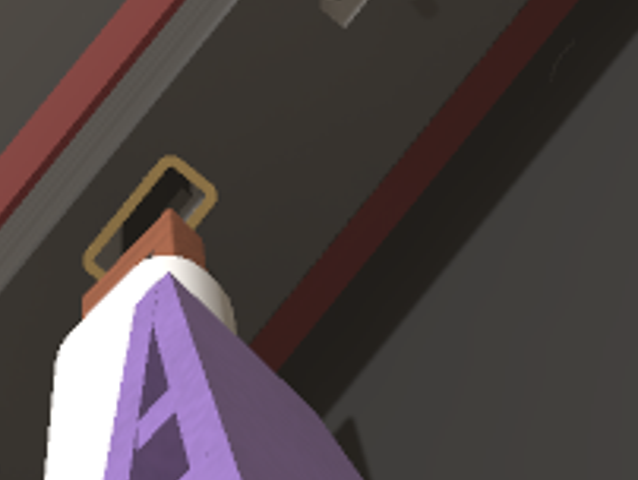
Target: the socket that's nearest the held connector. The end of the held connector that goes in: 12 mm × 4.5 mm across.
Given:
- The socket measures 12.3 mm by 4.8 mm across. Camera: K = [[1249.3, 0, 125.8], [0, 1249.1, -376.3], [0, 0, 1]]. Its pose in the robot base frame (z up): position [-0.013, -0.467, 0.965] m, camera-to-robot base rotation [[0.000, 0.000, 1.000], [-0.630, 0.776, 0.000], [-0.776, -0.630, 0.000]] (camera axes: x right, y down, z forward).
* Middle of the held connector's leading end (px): (142, 268)
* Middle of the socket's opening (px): (149, 227)
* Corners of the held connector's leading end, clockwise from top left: (169, 206), (203, 239), (115, 330), (81, 297)
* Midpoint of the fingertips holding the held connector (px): (122, 464)
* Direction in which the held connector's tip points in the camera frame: [0.00, 0.00, 1.00]
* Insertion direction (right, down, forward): [0.00, 0.00, 1.00]
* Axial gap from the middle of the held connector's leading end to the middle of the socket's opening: 5.6 mm
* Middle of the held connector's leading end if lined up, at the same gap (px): (150, 256)
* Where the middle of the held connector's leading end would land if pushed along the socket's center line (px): (141, 239)
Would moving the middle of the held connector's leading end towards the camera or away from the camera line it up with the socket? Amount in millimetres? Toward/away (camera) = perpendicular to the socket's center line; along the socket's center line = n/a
1.1 mm towards
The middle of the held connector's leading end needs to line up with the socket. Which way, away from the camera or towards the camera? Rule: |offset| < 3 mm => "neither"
neither
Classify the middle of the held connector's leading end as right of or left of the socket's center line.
Left
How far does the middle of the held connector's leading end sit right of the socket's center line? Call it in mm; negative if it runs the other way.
-0.8
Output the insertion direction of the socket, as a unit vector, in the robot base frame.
[1.00, 0.00, 0.00]
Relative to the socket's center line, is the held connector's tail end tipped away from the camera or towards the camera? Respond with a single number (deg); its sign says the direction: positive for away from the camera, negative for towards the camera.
0
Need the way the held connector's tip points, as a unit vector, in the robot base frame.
[1.00, 0.00, 0.00]
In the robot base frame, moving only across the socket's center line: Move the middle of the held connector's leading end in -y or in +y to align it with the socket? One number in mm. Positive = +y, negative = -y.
-1.4
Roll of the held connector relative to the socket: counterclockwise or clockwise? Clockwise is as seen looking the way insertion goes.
Clockwise
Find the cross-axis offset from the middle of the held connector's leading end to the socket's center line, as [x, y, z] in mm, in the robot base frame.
[0.0, -1.4, 0.1]
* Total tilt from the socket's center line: 0 degrees
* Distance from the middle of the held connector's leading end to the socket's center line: 1.4 mm
